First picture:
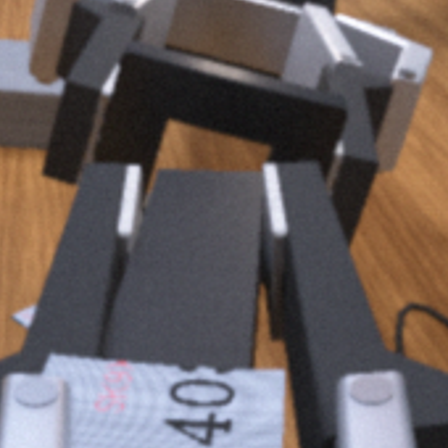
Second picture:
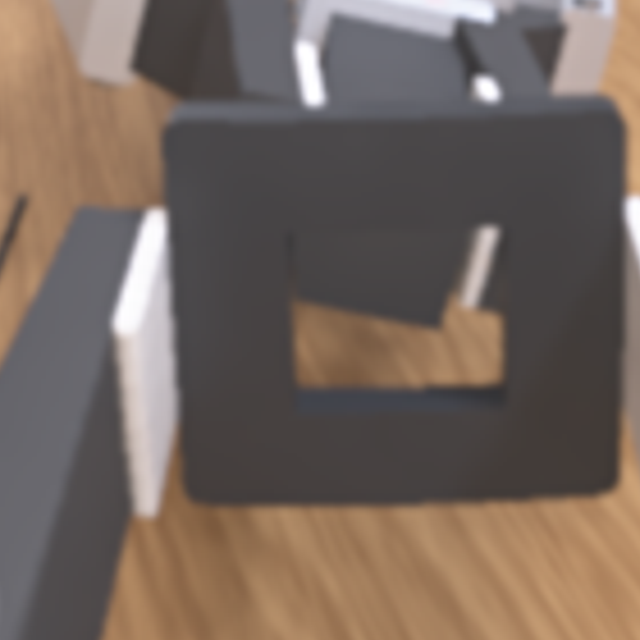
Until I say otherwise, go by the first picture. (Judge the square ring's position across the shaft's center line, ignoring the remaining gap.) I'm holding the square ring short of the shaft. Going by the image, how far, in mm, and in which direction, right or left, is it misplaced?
2 mm, left

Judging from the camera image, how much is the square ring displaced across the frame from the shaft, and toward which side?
2 mm toward the left

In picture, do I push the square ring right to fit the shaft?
Yes
